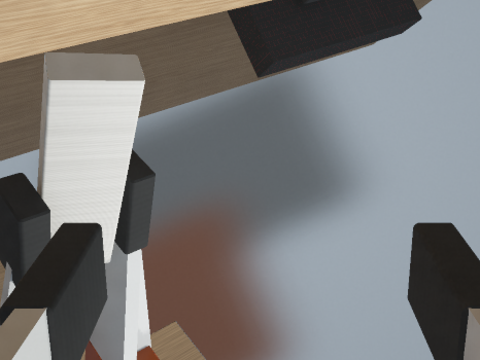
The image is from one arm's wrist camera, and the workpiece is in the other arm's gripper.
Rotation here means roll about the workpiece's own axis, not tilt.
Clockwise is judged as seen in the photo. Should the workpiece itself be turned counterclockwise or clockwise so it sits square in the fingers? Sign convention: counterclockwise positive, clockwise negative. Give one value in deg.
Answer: 19

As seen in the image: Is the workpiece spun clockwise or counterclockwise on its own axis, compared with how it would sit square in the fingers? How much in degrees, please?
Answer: 19 deg clockwise
